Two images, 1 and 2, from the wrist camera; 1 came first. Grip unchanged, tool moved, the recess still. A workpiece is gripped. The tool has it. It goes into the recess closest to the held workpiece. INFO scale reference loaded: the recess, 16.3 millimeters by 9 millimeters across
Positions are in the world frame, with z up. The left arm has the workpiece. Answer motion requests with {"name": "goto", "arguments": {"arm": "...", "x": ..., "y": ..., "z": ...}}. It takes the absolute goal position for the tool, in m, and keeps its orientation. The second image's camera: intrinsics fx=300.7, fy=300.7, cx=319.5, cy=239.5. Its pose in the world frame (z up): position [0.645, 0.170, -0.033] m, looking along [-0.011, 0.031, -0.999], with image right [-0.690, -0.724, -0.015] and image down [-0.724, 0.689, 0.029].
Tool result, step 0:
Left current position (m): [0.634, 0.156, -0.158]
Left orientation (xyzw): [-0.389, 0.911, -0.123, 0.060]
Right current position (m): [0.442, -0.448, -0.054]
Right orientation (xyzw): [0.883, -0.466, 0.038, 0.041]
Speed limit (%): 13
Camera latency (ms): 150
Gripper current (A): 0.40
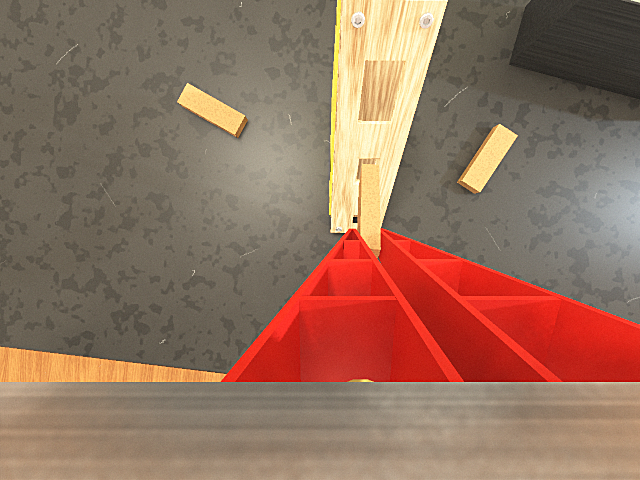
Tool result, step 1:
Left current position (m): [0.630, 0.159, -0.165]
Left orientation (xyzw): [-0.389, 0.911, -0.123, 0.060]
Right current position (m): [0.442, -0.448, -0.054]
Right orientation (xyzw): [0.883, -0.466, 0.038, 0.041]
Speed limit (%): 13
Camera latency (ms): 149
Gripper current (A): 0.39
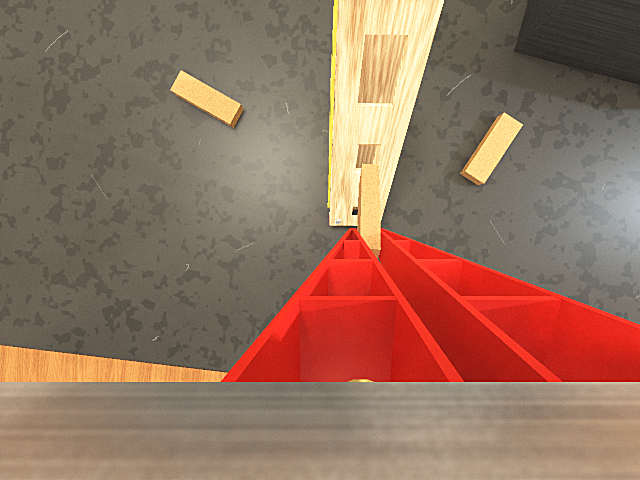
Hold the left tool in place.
{"name": "goto", "arguments": {"arm": "left", "x": 0.630, "y": 0.159, "z": -0.165}}

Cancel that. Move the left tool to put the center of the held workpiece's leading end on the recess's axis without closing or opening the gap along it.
{"name": "goto", "arguments": {"arm": "left", "x": 0.630, "y": 0.160, "z": -0.166}}
